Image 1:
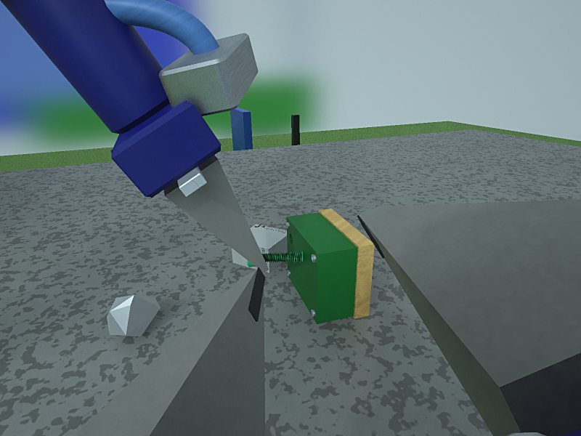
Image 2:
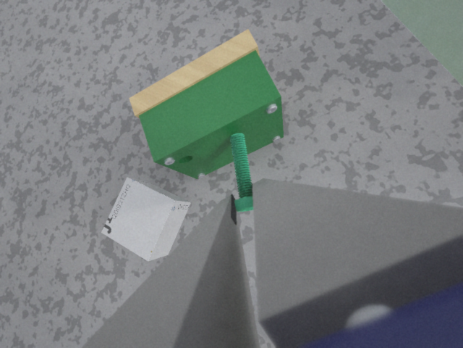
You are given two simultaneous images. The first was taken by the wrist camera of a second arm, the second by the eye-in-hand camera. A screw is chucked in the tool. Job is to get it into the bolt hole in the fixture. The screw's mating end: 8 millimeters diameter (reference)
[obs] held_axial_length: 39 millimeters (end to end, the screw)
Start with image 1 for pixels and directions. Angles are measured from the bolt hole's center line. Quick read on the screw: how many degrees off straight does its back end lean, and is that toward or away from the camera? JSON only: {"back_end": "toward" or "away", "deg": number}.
{"back_end": "away", "deg": 12}
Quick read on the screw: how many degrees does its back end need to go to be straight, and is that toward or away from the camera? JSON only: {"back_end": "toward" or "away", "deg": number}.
{"back_end": "toward", "deg": 12}
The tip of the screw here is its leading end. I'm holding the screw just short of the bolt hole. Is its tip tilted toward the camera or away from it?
Toward the camera.
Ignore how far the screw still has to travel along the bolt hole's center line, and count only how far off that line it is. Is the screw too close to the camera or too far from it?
Too close
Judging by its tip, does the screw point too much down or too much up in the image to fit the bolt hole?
down
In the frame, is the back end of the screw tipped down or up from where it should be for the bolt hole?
up
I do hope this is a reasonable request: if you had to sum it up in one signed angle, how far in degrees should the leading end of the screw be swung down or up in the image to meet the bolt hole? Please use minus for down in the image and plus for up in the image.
+8°
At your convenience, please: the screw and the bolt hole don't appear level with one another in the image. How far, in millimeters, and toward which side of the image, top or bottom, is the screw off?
Toward the bottom, 15.0 mm
